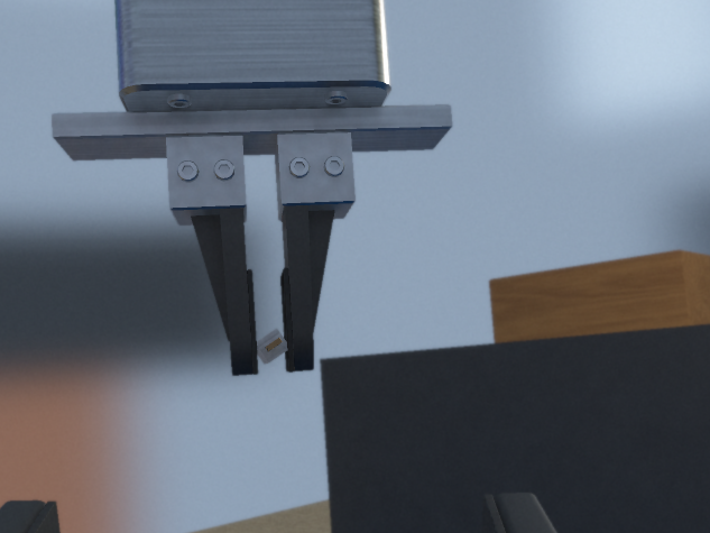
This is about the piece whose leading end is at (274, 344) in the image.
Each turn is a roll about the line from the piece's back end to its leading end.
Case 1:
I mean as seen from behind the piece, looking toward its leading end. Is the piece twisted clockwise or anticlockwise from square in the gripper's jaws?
clockwise
